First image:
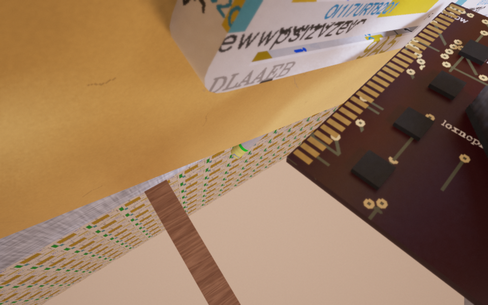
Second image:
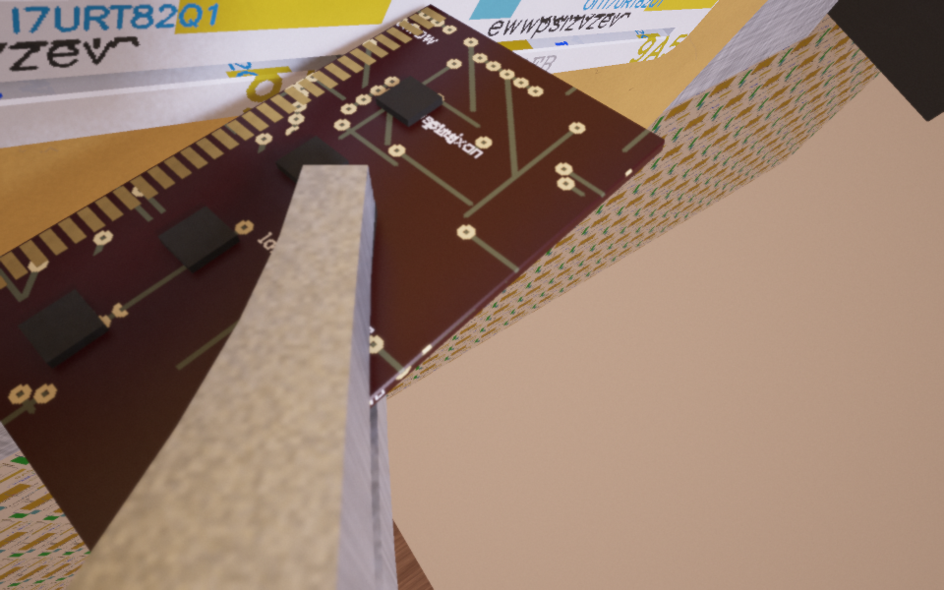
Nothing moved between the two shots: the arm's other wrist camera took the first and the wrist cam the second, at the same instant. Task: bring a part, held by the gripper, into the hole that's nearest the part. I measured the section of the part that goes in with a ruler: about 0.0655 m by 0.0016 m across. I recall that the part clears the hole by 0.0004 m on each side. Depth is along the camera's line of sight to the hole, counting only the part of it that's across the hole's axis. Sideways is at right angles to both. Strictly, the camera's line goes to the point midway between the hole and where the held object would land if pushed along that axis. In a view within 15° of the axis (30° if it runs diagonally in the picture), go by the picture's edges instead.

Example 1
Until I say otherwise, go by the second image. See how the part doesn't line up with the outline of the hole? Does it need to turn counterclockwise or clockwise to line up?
clockwise
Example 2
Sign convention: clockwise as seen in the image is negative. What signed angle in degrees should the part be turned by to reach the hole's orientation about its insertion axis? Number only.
-20
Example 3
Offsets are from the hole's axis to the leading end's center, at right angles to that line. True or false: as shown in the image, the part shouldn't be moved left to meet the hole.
False
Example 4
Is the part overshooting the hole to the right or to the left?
right
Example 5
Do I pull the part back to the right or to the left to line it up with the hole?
left
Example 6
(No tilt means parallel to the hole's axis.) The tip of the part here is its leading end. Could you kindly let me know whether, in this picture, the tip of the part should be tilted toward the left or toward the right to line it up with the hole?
The tip should be tilted toward the right.
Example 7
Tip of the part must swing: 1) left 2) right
2
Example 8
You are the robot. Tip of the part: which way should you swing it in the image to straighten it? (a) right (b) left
a
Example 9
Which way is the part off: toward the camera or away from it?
Away from the camera, 1 mm.
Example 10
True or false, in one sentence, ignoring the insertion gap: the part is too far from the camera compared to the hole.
True, it is too far from the camera.
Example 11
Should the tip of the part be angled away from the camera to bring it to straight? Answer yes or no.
no
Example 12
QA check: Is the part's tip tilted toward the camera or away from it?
The tip is tilted 14° away from the camera.
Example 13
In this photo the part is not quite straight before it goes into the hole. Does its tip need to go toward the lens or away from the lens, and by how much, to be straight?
Toward the lens, 14°
